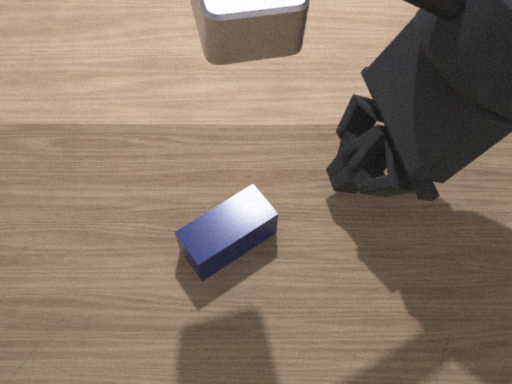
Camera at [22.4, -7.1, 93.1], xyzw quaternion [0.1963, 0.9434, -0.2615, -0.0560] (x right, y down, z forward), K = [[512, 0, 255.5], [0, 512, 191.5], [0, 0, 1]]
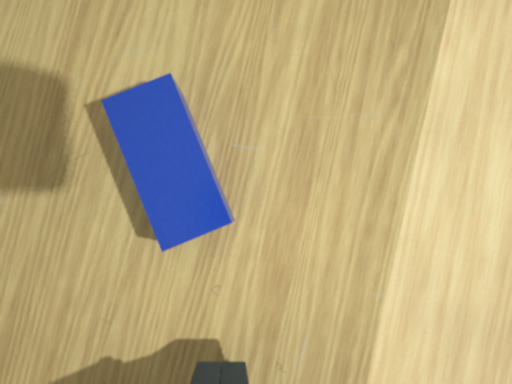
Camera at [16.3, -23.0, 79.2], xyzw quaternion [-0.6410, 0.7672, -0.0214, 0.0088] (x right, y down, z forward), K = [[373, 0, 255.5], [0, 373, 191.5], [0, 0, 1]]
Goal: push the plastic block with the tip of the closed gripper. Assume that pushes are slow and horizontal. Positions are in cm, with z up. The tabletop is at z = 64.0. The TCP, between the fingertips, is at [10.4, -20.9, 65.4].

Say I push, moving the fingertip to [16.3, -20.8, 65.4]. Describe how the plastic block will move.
It slides along with almost no turn.
